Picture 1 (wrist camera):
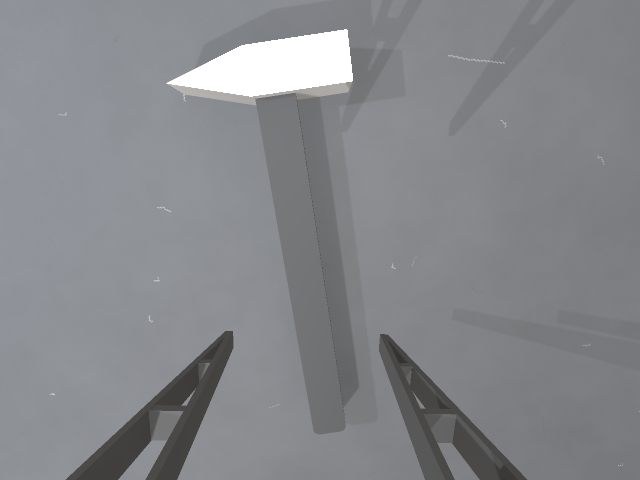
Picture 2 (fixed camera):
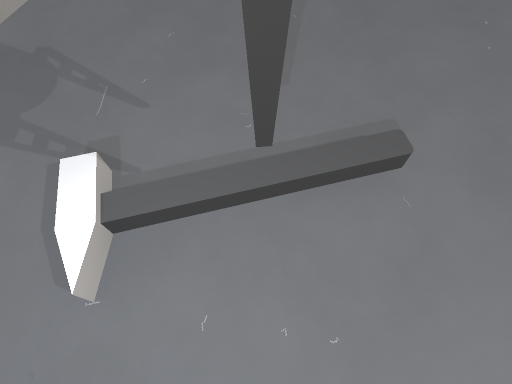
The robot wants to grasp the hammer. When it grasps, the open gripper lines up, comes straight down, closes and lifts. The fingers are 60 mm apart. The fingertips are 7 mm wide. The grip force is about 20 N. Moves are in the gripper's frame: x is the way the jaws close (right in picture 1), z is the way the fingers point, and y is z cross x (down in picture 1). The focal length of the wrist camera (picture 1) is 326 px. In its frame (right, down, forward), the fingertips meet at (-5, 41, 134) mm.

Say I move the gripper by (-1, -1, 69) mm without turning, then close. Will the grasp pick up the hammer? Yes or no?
No

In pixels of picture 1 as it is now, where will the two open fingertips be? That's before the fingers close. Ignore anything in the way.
(258, 281) and (355, 283)
